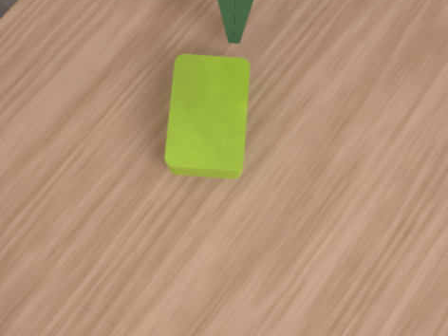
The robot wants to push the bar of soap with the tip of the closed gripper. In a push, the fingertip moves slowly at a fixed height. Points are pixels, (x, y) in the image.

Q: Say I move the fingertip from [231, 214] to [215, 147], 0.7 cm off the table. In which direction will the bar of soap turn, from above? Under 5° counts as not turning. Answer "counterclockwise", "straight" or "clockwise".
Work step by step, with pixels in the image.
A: In the image, it goes mostly up.
The center of mass is at [208, 116].
The push's line passes through the center of mass.
Pushing up, through the center of mass, slides it with almost no turn.
Answer: straight
